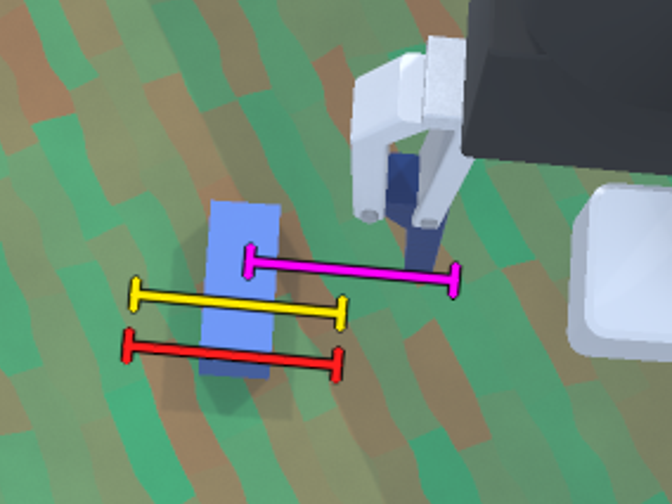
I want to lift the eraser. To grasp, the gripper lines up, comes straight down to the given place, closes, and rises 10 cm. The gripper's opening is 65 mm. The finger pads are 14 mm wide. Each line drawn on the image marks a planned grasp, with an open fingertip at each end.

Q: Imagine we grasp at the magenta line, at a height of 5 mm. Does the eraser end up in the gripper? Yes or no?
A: No
